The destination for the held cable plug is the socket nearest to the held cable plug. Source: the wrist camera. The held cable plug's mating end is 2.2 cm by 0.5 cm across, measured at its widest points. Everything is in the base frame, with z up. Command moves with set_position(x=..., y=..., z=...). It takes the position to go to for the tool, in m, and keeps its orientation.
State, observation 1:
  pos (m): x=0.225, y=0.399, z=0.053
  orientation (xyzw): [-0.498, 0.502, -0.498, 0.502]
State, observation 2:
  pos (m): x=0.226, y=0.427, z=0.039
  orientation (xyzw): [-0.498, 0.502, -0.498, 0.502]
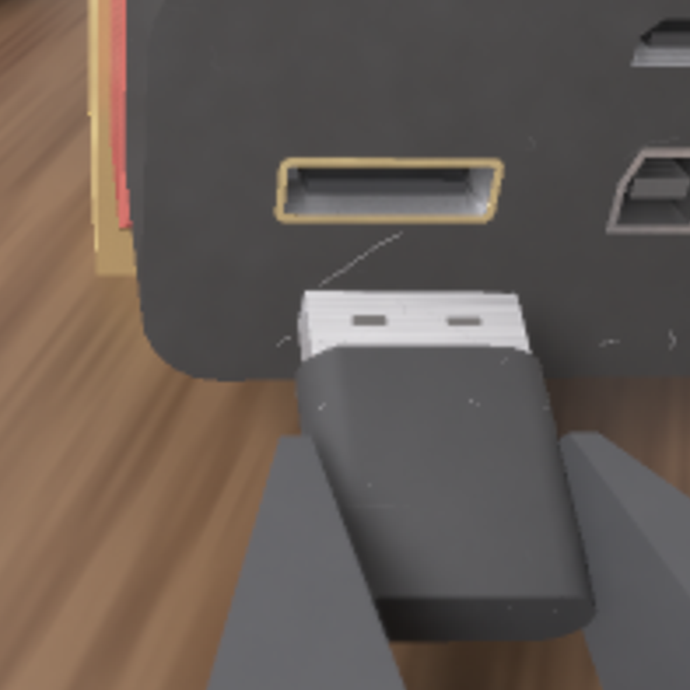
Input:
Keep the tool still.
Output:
set_position(x=0.226, y=0.427, z=0.039)
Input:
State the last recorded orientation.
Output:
[-0.498, 0.502, -0.498, 0.502]
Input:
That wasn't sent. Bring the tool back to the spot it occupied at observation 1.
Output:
set_position(x=0.225, y=0.399, z=0.053)
